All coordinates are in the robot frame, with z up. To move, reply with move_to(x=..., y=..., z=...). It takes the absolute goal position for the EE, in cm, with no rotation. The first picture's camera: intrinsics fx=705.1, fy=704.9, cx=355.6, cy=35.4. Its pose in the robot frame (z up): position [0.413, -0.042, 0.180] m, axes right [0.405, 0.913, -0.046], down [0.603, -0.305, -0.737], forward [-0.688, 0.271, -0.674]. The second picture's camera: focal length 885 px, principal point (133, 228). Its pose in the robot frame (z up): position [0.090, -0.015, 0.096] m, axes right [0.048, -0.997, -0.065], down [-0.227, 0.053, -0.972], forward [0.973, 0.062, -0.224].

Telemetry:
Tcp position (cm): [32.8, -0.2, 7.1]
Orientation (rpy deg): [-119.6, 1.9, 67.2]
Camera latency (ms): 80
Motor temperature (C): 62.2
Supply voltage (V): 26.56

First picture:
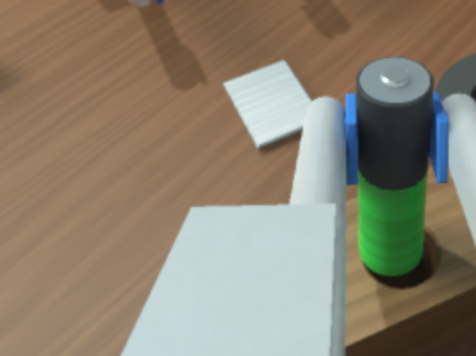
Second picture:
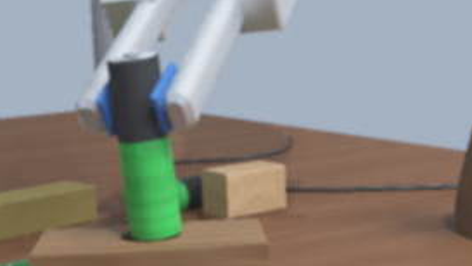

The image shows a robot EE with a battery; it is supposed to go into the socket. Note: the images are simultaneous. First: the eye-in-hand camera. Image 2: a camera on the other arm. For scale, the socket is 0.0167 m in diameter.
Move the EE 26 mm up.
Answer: move_to(x=32.8, y=-0.2, z=9.7)
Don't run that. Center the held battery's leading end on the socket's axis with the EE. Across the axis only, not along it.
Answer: move_to(x=32.9, y=0.0, z=7.1)
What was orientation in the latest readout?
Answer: [-119.6, 1.9, 67.2]
